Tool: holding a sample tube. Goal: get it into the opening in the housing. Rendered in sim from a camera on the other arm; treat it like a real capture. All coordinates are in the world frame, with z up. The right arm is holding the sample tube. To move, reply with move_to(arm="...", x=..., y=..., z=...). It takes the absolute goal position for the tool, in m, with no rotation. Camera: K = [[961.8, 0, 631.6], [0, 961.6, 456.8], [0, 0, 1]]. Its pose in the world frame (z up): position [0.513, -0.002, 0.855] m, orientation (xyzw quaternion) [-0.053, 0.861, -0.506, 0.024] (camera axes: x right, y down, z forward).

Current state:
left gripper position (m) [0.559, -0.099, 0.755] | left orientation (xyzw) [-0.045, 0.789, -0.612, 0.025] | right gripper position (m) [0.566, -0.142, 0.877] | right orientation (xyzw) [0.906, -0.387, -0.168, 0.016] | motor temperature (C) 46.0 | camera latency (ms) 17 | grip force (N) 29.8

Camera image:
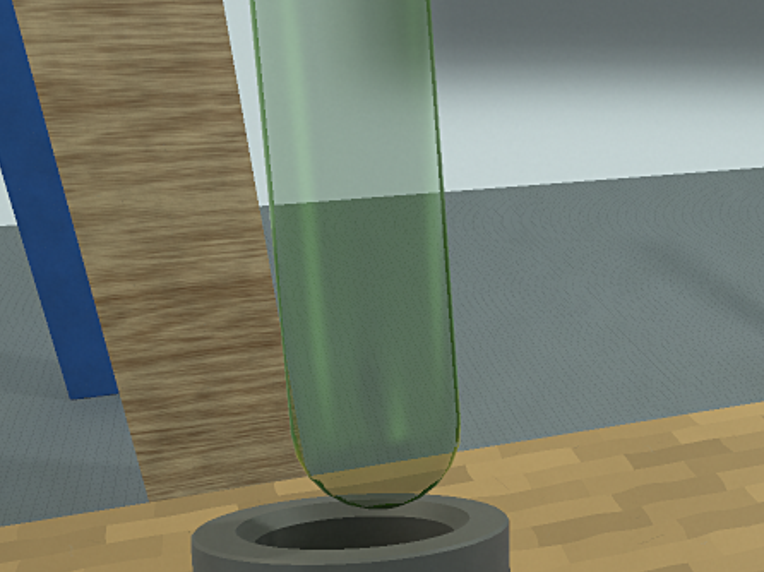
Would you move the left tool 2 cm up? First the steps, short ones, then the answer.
Now at [0.559, -0.099, 0.755]
Move by [0.000, 0.000, 0.020]
x: 0.559 + 0.000 = 0.559
y: -0.099 + 0.000 = -0.099
z: 0.755 + 0.020 = 0.775
Answer: move_to(arm="left", x=0.559, y=-0.099, z=0.775)

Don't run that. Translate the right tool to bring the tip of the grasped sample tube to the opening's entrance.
move_to(arm="right", x=0.569, y=-0.139, z=0.876)
